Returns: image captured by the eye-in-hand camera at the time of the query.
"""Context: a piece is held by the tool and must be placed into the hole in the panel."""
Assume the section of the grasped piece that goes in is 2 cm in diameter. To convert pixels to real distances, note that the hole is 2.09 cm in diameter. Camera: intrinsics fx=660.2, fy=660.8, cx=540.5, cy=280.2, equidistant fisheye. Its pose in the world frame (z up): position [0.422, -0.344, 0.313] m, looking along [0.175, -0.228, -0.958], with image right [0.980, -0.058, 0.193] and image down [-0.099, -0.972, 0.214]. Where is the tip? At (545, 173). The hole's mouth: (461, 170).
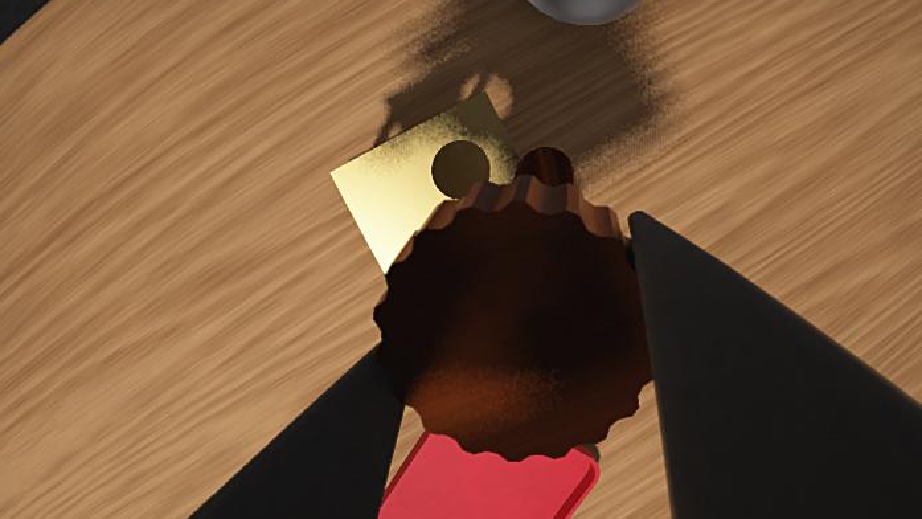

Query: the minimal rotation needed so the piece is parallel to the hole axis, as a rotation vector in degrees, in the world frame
[-8, 14, 0]
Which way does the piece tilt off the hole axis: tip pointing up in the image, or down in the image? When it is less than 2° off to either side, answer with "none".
up
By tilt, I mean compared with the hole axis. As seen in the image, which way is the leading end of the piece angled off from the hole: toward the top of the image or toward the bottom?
top
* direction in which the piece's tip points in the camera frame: [0.05, -0.37, 0.93]
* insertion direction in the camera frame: [-0.19, -0.21, 0.96]
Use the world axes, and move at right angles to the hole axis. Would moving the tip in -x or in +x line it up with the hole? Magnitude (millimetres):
-x, 28.3 mm
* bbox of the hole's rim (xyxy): [431, 140, 490, 199]
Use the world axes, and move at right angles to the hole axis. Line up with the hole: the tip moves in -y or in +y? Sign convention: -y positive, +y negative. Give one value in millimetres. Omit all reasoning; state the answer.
-3.0
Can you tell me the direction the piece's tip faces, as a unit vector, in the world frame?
[0.24, 0.15, -0.96]
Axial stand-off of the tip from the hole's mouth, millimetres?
Can't tell exactly when looking along the axis: probably 0 to 16 mm. A look from the side would help.
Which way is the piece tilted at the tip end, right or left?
Right
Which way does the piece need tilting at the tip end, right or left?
Left
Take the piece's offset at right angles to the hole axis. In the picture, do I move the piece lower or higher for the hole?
Move it higher in the picture.
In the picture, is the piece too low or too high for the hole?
It's too low in the picture.
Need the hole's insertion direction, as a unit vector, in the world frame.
[0.00, 0.00, -1.00]
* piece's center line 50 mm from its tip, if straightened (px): (582, 184)
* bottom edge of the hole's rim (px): (461, 199)
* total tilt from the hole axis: 16°
